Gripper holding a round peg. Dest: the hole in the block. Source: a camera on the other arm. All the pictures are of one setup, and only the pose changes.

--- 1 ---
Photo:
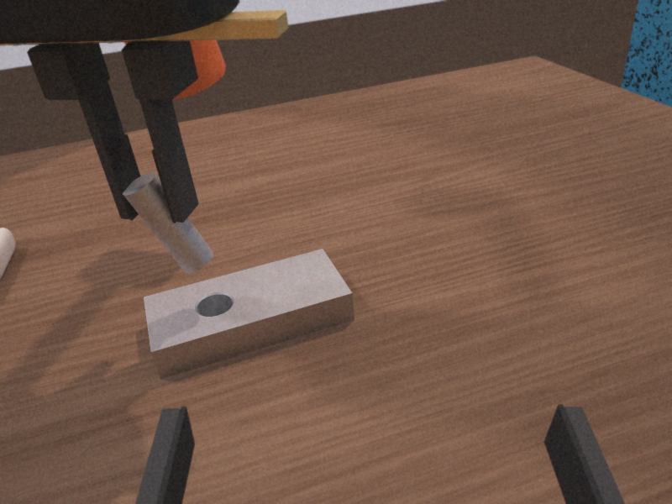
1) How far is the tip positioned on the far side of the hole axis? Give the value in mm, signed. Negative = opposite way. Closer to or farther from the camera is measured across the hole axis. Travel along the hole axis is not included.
1.3

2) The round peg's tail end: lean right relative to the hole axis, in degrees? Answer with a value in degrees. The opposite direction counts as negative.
-20

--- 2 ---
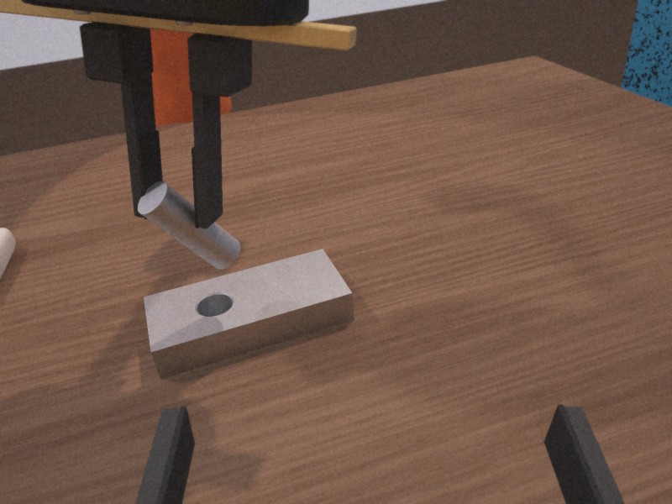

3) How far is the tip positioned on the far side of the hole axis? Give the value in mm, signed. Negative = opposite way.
-5.8

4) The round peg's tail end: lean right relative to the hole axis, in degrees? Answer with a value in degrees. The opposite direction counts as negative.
-31

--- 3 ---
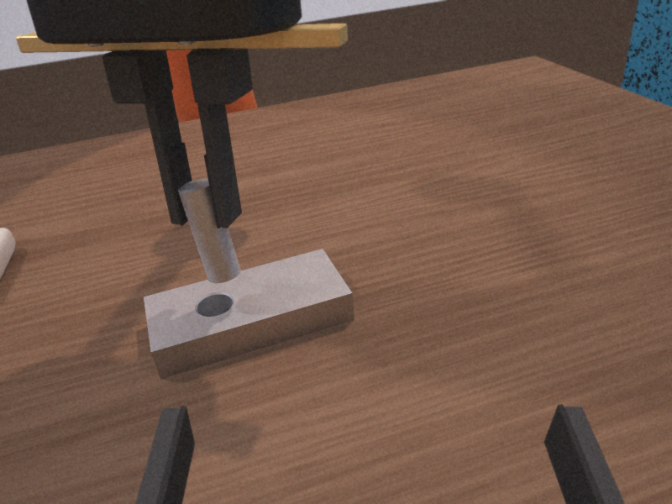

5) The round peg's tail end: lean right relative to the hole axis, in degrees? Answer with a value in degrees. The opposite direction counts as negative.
-4

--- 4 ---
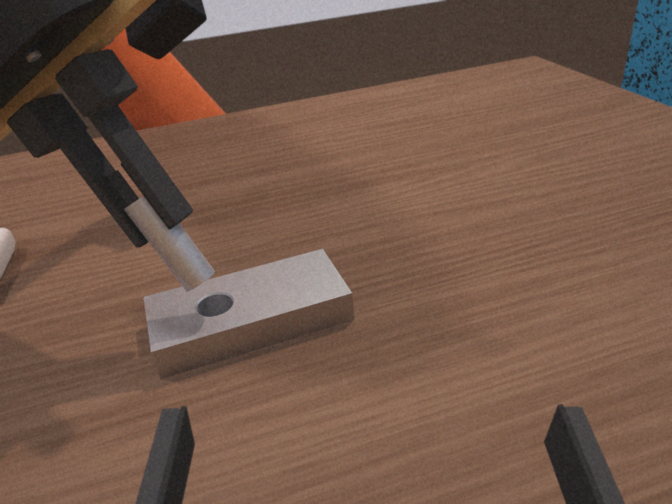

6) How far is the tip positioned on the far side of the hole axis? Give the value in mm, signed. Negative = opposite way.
-5.4

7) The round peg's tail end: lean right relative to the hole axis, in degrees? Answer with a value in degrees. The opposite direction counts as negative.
-21
